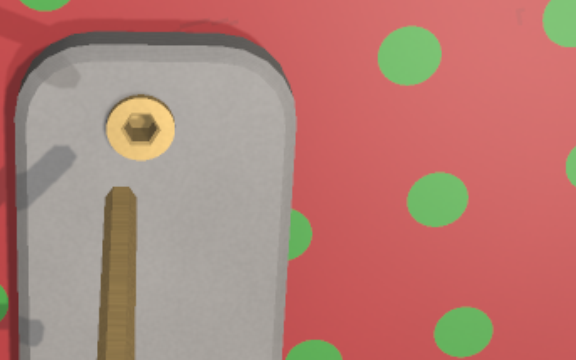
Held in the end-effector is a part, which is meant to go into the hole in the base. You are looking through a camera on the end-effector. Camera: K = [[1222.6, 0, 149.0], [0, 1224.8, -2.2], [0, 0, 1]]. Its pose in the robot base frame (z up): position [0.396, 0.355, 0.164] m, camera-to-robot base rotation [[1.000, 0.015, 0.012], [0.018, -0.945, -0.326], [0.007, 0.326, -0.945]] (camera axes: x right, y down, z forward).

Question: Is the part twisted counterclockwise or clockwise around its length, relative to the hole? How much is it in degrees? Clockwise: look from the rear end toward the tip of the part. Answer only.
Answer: 0 deg
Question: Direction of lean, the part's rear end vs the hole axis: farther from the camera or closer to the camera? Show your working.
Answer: Tip at (121, 196)
20 mm back along its center line: (117, 314)
If it were straight, that would be at (118, 284)
The difference has a component of 31.9 px farther from the camera
At about 7.88 px/mm, that's 31.9 / 7.88 = 4.0 mm
Its rear end leans asin(4.0 / 20) = 12° that way, so its tip points closer to the camera
Final answer: farther
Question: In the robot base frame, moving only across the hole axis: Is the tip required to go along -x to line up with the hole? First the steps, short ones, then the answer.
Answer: Move right ≈ 2.4 mm, along [1.00, 0.00, 0.00]
Move farther from the camera ≈ 0.0 mm, along [0.00, -1.00, 0.00]
x: 2.4 × 1.0 + 0.0 × 0.0 = 2.4 mm
Final answer: no
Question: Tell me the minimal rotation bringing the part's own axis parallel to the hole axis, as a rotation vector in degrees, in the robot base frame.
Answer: [-12, 0, 0]
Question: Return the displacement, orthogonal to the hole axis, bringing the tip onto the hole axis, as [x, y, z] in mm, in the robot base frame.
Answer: [2.4, 0.0, 0.0]
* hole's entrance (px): (140, 129)
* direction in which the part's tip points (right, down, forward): [0.00, -0.51, 0.86]
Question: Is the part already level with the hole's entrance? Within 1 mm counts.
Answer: no
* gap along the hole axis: 19.5 mm
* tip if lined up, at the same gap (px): (140, 196)
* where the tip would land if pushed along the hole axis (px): (123, 129)
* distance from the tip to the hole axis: 2.4 mm
